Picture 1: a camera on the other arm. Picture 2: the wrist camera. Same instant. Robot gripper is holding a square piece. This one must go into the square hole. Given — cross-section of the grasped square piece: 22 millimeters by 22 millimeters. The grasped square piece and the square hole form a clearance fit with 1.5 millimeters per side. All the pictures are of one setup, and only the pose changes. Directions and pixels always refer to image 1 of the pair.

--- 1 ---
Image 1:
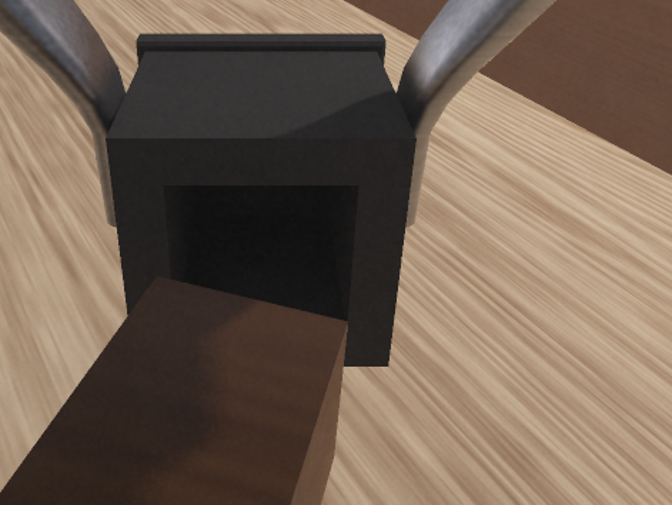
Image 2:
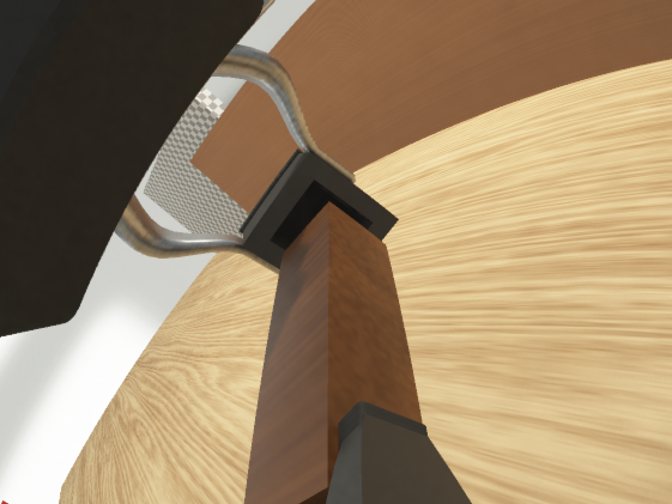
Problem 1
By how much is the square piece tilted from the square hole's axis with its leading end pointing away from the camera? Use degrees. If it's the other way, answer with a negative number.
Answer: -2
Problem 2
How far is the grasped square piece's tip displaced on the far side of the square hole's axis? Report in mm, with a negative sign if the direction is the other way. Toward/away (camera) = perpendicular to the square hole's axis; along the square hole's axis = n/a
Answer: 2.4
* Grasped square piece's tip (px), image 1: x=248, y=369
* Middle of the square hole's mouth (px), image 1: x=261, y=264
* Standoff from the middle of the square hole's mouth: 17.0 mm

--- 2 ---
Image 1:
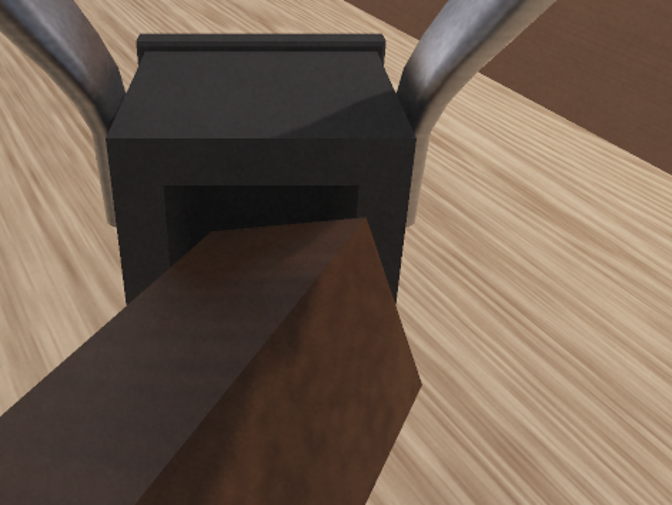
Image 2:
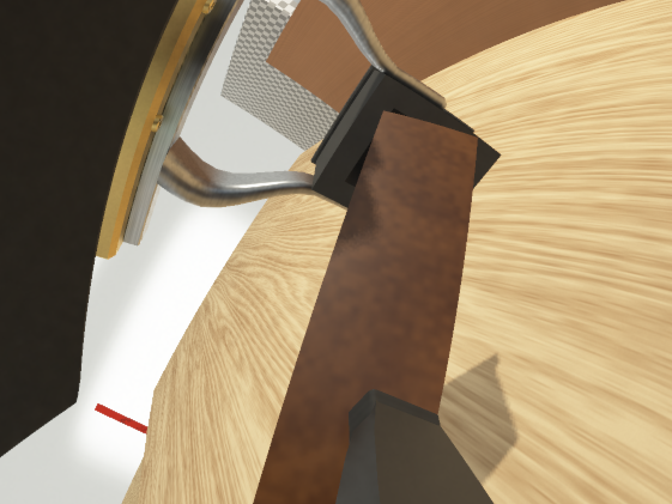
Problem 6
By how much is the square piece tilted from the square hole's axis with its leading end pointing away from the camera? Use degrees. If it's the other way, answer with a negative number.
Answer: 3
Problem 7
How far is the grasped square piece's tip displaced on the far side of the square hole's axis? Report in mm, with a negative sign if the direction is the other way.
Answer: -1.8
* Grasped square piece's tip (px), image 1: x=312, y=304
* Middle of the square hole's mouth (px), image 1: x=261, y=264
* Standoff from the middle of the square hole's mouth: 10.9 mm

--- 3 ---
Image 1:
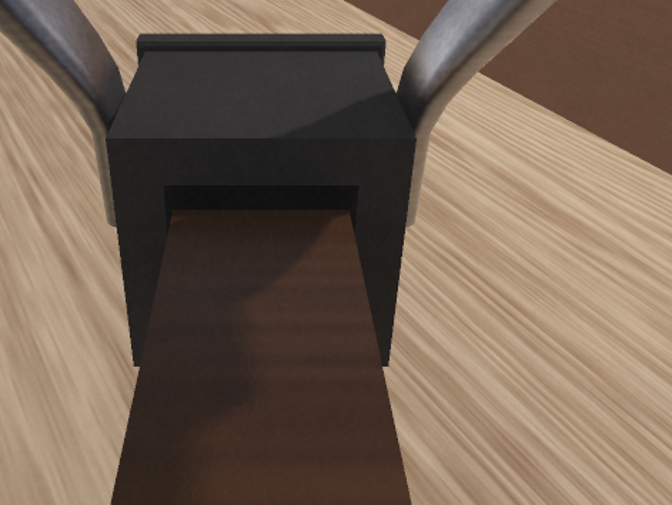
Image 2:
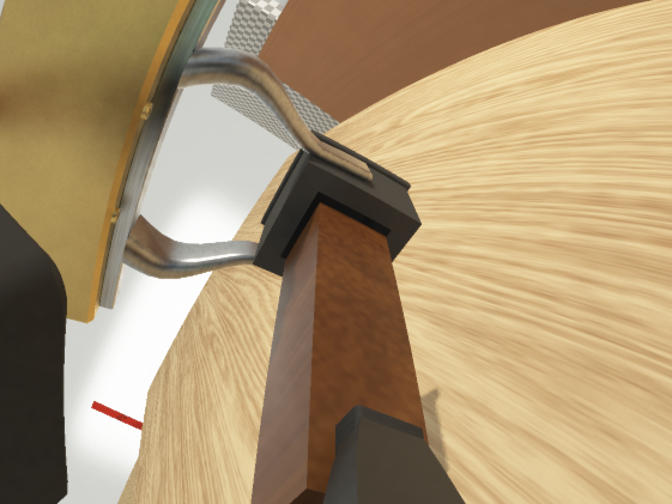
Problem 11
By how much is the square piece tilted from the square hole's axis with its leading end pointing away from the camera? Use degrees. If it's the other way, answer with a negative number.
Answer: 0
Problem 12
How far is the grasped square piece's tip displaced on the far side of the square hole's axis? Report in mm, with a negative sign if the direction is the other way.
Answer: 0.0
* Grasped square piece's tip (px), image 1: x=261, y=279
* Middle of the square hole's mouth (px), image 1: x=261, y=264
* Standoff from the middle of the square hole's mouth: 3.3 mm

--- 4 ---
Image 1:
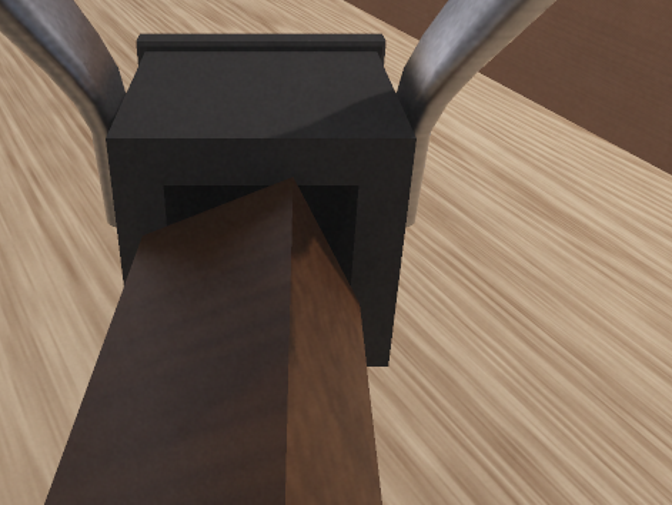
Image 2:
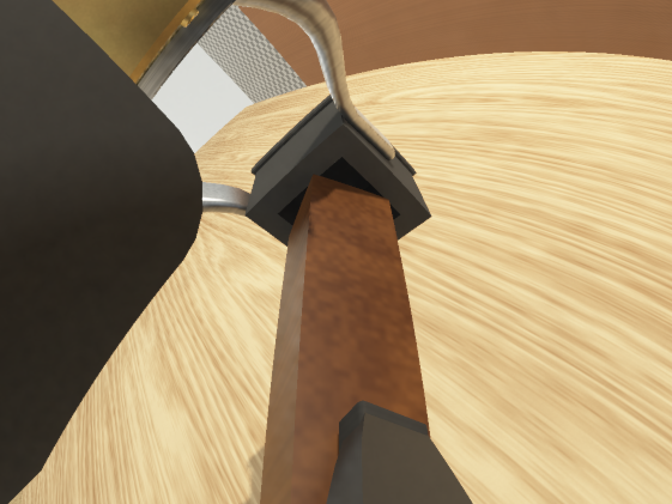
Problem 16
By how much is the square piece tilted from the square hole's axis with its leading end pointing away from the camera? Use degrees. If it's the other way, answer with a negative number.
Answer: 0
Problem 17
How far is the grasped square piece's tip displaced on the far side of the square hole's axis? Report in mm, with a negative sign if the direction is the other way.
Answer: 0.0
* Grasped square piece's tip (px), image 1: x=253, y=270
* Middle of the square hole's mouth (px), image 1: x=261, y=264
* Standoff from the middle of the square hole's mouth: 1.3 mm

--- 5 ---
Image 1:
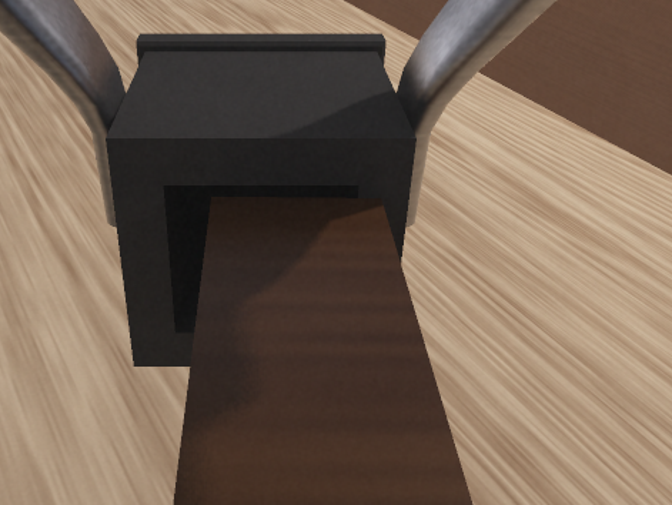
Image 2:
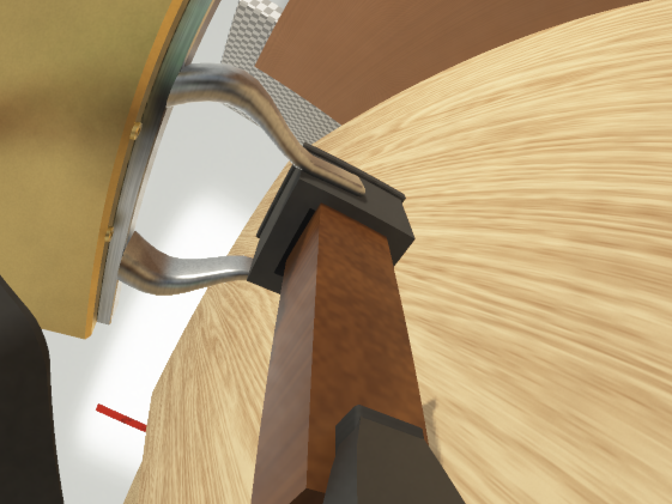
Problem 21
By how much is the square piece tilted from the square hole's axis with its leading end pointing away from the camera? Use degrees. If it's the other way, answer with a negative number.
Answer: 0
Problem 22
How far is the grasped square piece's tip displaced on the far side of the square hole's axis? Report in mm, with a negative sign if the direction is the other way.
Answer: 0.4
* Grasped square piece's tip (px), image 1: x=293, y=265
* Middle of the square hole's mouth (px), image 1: x=261, y=264
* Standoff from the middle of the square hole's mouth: 0.1 mm

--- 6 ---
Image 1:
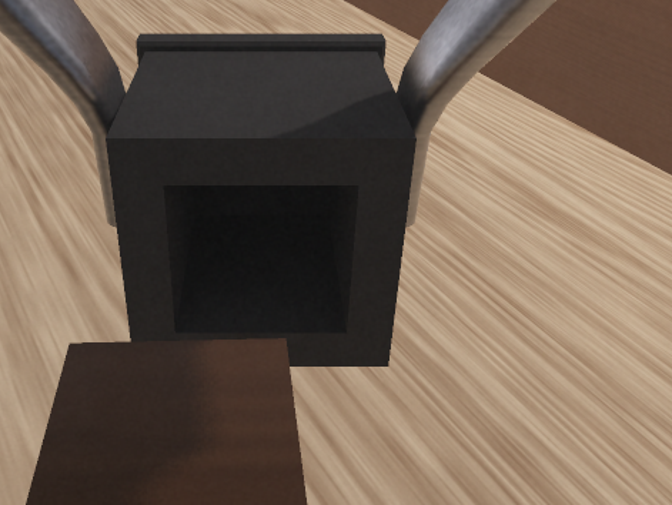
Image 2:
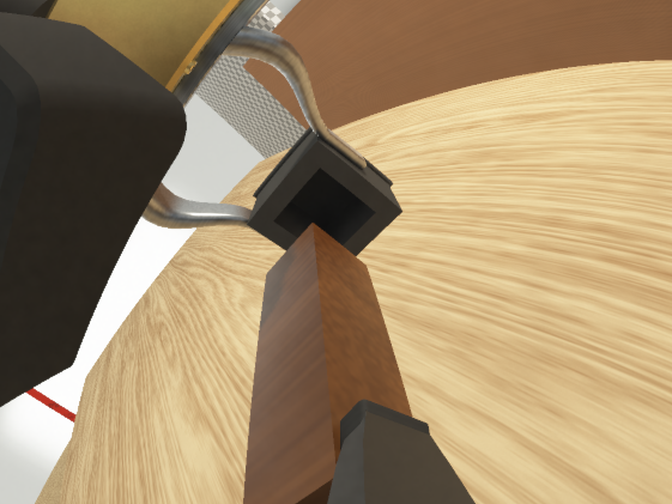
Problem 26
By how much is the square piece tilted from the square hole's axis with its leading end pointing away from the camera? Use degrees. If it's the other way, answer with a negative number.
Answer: 0
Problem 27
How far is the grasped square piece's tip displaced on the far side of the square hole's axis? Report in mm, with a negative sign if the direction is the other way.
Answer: 4.1
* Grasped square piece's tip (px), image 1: x=182, y=416
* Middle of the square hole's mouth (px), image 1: x=261, y=264
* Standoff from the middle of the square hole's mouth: 22.8 mm
